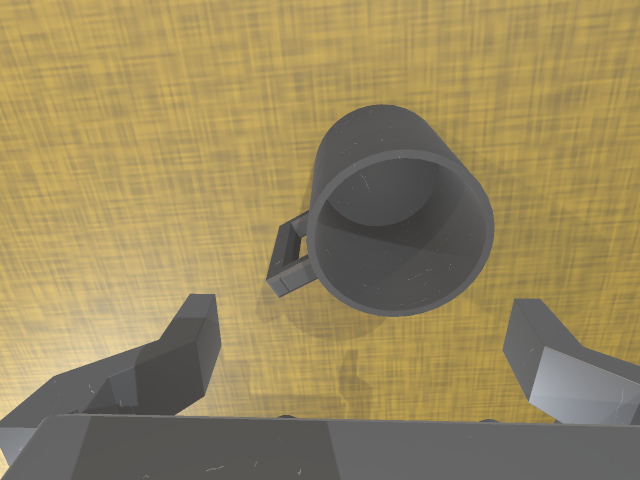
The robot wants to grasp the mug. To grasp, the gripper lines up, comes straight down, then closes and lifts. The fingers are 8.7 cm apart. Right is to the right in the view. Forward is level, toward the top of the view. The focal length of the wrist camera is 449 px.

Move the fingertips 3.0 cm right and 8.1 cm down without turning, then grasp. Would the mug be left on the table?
Yes

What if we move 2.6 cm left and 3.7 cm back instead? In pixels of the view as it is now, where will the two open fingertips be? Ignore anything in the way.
(153, 408) and (408, 413)

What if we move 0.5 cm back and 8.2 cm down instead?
(259, 222) and (444, 224)

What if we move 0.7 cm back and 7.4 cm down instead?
(257, 233) and (447, 235)

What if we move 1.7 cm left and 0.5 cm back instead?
(166, 333) and (448, 337)
